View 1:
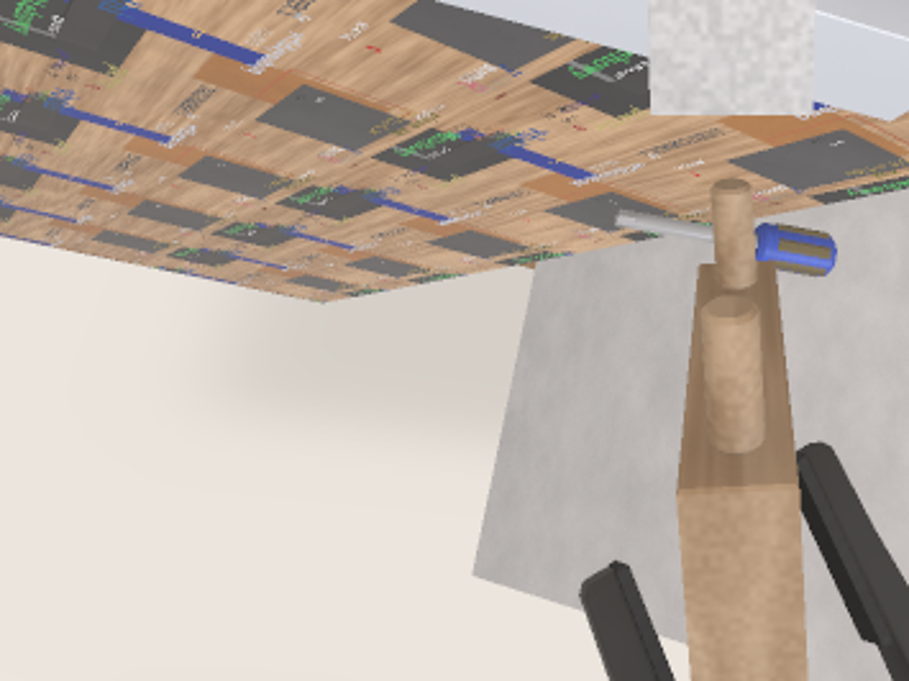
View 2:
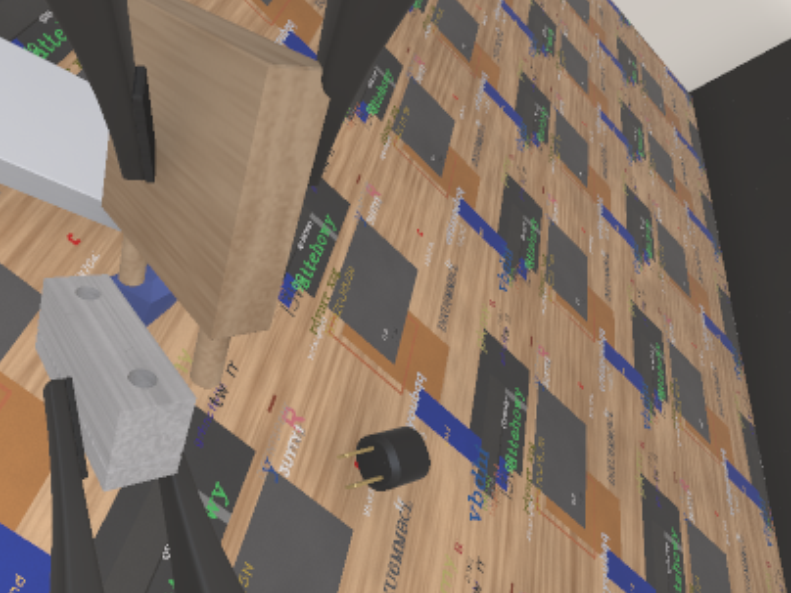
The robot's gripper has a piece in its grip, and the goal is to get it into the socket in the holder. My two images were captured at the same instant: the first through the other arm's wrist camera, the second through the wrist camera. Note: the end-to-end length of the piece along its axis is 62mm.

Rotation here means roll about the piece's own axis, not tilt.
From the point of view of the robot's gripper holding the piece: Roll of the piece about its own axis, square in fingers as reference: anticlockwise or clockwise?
Anticlockwise
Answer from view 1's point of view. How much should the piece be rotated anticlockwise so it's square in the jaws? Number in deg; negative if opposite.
30
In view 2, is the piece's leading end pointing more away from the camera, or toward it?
Away
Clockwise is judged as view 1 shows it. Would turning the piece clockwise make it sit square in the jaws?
No
